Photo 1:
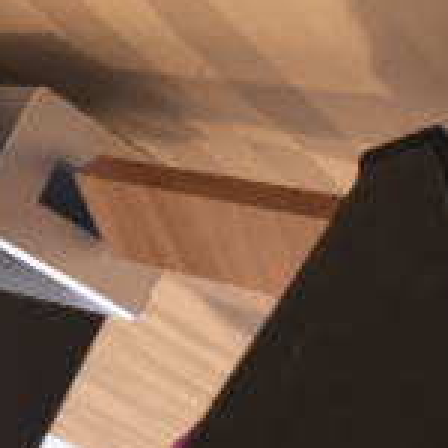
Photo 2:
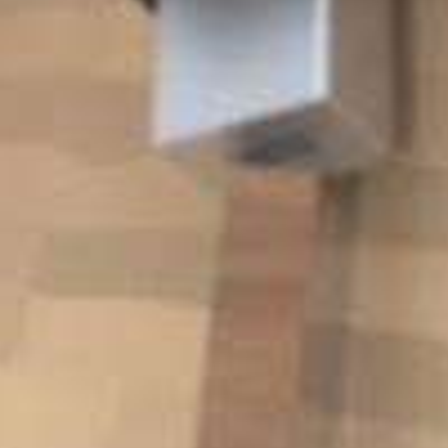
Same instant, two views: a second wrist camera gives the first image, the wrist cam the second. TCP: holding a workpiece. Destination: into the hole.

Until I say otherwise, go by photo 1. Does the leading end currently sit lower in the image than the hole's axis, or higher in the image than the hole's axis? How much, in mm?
higher, 0.3 mm
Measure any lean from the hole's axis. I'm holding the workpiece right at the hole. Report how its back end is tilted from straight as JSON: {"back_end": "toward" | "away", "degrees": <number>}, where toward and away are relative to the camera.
{"back_end": "away", "degrees": 5}
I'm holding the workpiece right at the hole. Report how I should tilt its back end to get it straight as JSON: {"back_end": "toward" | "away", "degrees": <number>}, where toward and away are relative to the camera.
{"back_end": "toward", "degrees": 5}
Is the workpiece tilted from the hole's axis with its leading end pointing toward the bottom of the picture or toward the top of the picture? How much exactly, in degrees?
up, 2 deg
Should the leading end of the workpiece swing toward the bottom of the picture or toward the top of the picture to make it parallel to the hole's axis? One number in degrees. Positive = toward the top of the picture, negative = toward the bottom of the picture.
-2
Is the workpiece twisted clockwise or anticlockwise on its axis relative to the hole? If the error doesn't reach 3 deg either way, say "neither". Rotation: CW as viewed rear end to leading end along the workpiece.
clockwise
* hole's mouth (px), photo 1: (91, 206)
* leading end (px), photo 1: (104, 205)
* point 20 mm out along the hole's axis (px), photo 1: (189, 220)
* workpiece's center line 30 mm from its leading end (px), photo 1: (281, 242)
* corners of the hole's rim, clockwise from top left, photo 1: (59, 158), (144, 210), (122, 253), (36, 202)
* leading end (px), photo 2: (273, 174)
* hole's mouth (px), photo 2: (272, 153)
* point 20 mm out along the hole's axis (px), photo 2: (269, 309)
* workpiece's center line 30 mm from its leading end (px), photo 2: (246, 417)
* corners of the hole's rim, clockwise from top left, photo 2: (216, 156), (305, 132), (328, 151), (240, 174)
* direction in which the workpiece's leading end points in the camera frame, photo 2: [0.10, -0.92, 0.37]
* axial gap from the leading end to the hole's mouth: 2.6 mm
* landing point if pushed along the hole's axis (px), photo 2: (273, 155)
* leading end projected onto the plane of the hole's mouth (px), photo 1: (92, 204)
